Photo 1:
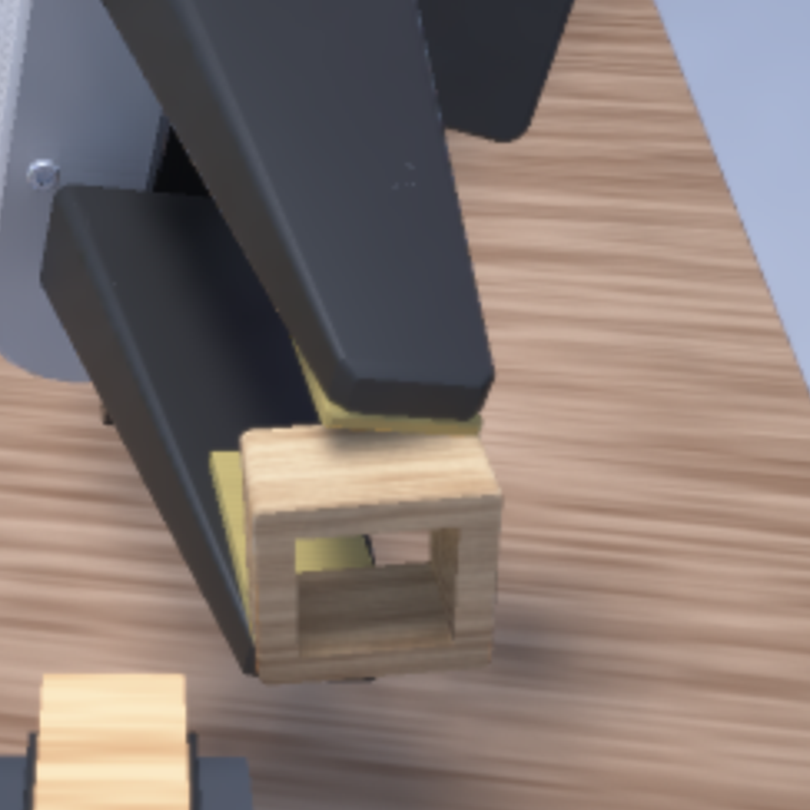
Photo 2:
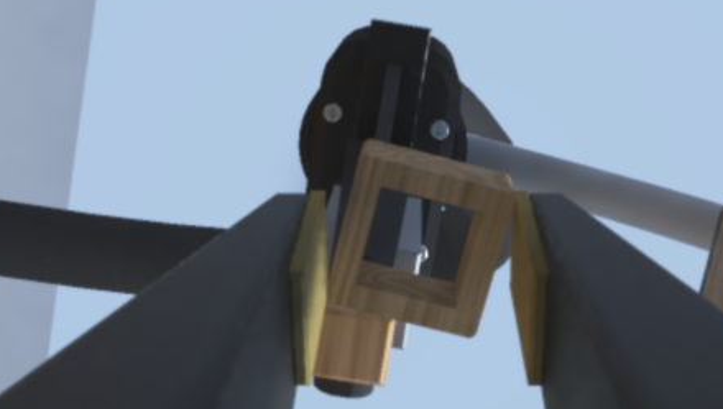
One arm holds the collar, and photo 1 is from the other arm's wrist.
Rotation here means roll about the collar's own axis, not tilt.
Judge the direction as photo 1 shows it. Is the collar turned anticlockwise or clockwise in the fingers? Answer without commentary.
Anticlockwise
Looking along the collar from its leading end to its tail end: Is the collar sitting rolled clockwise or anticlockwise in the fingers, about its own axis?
Anticlockwise
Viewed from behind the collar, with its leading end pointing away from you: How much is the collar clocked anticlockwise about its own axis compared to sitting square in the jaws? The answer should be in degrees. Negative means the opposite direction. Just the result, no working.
-14.6
